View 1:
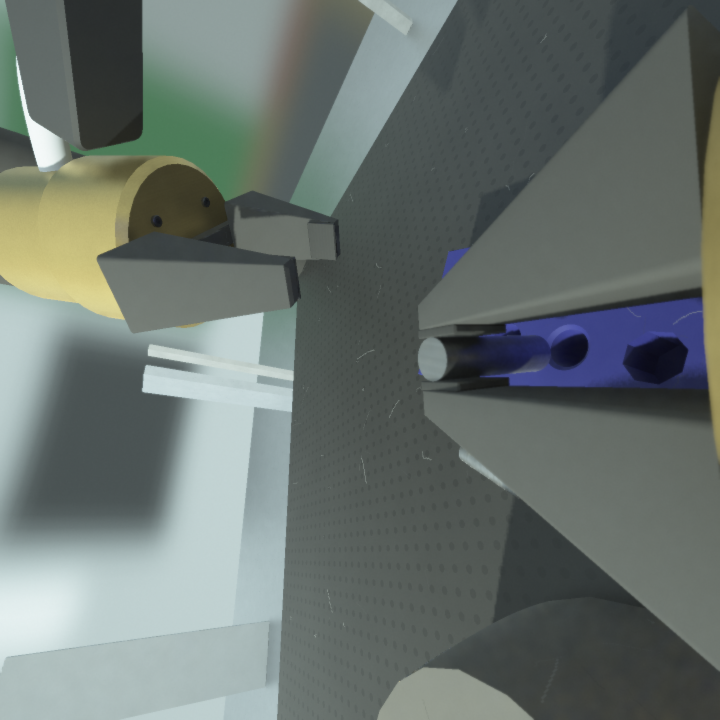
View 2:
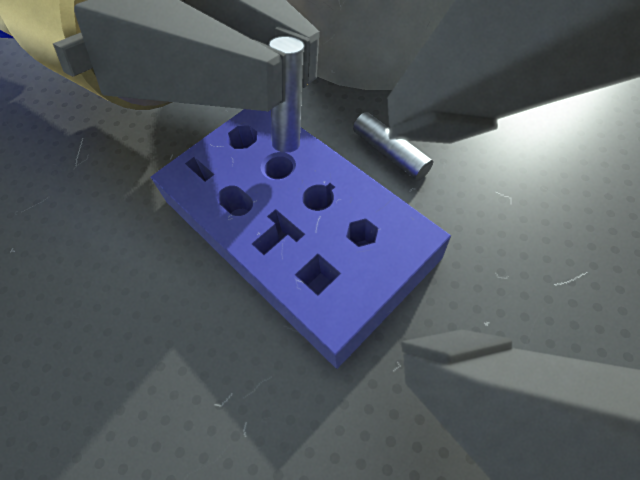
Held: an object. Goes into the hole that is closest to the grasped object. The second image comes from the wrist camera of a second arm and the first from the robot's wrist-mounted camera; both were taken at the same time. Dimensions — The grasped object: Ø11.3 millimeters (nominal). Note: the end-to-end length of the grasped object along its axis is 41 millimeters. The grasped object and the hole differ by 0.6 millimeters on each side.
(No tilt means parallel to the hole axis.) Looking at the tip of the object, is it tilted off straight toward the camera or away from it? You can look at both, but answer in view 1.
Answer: Away

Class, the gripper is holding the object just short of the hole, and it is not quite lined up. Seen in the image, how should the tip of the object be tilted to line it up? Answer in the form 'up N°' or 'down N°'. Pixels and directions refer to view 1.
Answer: down 12.8°

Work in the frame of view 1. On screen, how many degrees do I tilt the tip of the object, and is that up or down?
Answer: 12.8°, down

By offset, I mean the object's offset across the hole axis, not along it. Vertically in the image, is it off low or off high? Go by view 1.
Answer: Low

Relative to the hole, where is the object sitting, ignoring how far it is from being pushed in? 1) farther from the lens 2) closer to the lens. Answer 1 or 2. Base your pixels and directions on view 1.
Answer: 1

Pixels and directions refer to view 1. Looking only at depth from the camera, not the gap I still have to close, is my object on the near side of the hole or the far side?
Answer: It's on the far side.

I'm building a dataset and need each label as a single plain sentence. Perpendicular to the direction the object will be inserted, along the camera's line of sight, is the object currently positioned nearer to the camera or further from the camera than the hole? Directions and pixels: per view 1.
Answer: It is positioned further from the camera.
